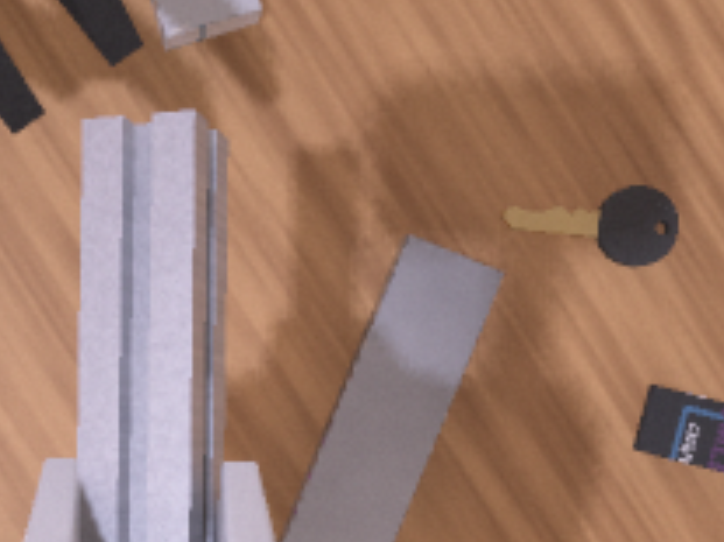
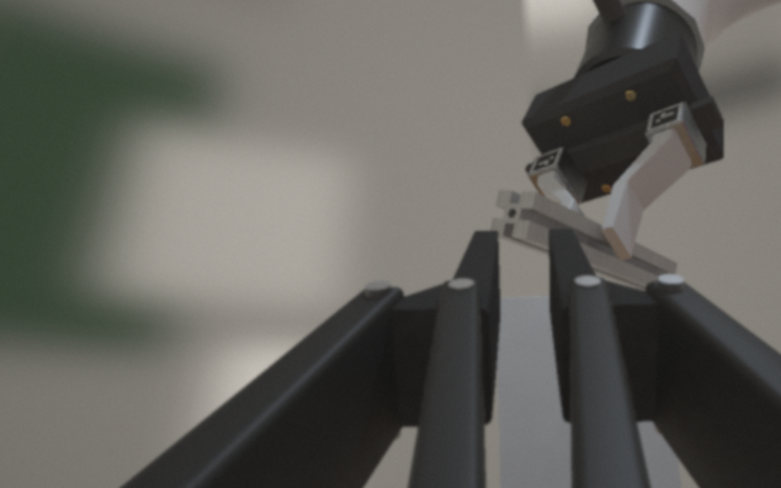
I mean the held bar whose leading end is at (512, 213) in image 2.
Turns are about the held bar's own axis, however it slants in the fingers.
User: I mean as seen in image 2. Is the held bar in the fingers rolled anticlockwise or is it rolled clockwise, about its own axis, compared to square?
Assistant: Clockwise
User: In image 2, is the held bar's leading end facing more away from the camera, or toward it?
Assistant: Toward
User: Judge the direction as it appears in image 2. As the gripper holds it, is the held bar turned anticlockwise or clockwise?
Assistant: Clockwise
